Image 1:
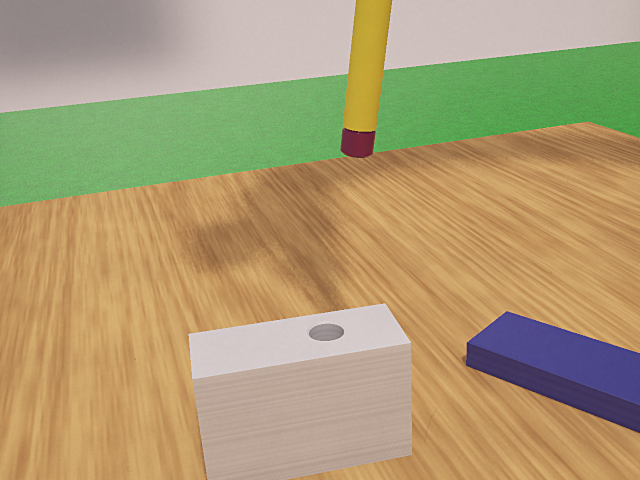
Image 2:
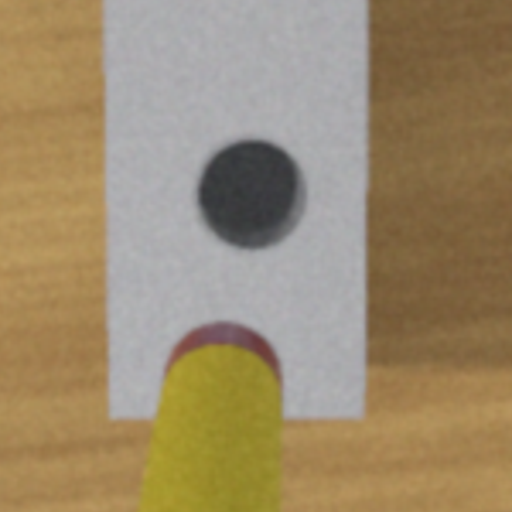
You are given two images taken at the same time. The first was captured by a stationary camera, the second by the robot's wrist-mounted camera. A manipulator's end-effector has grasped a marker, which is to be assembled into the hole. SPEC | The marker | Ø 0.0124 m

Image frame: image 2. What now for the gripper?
Tilt the marker's tail end 2° right and 8° up in the image, pivoting on its leading end. Move the marker 5.2 mm right and 14.5 mm up in the image. Then guide it straight in.

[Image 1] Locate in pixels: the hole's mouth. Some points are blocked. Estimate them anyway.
[326, 330]

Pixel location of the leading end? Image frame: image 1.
[356, 153]

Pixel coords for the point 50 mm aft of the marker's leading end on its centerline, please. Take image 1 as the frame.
[372, 14]

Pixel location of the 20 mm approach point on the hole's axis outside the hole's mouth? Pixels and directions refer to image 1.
[323, 288]

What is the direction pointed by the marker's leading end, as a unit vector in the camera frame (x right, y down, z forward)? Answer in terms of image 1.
[-0.09, 0.91, 0.39]

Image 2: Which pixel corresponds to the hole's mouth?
[252, 195]

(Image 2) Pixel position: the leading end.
[223, 376]

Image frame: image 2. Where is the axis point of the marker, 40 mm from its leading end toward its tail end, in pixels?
[211, 499]

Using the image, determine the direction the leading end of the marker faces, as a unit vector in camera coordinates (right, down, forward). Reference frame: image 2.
[0.02, -0.33, 0.94]

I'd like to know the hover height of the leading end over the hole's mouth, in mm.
76.4 mm

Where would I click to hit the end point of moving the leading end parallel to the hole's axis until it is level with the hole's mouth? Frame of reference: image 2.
[214, 302]

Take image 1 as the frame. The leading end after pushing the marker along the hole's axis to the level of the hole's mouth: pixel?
[363, 331]
